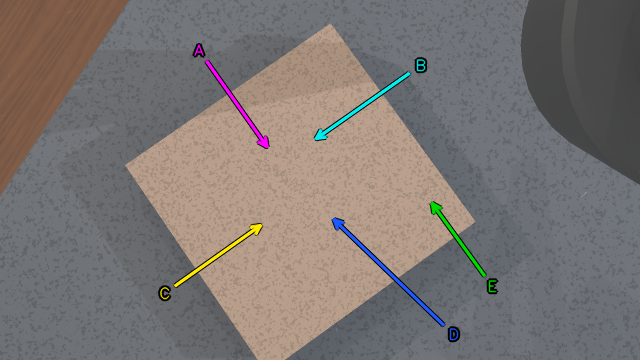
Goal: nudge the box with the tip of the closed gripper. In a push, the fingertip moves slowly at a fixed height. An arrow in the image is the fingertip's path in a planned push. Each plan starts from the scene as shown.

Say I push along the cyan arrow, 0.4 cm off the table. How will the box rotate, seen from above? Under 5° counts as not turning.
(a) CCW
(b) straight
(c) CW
a

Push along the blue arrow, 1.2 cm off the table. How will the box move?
It slides along with almost no turn.

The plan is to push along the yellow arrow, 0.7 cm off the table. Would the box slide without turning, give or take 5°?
Yes.
